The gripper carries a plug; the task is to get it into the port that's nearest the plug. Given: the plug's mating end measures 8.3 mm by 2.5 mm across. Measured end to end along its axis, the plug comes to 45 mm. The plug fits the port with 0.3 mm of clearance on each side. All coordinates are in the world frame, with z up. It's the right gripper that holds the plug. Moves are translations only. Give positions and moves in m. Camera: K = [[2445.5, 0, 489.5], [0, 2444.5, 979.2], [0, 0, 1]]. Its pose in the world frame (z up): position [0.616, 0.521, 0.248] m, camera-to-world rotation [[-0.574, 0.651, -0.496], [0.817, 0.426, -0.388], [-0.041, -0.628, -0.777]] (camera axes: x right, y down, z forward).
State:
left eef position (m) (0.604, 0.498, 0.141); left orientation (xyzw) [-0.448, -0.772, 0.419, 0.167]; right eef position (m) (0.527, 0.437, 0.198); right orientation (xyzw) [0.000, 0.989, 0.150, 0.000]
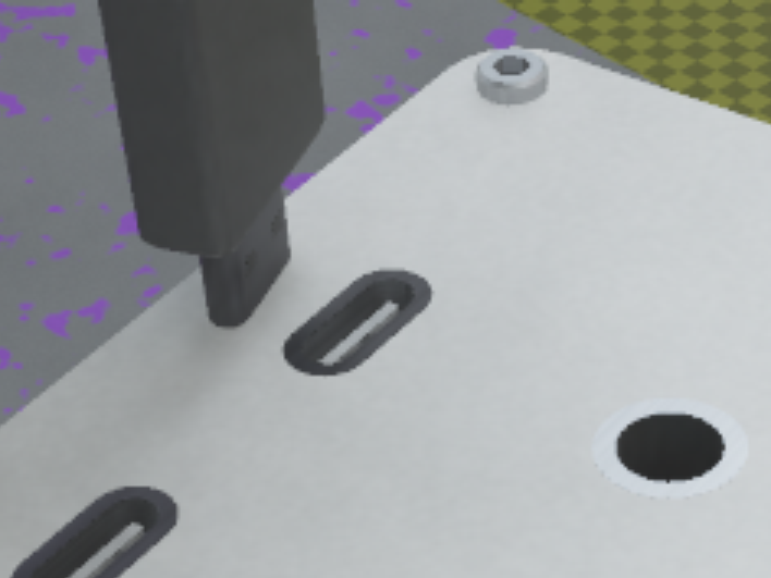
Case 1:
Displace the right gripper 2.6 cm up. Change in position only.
(0.000, 0.000, 0.026)
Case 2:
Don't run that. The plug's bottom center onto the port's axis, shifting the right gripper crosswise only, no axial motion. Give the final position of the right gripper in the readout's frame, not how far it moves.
(0.526, 0.444, 0.198)
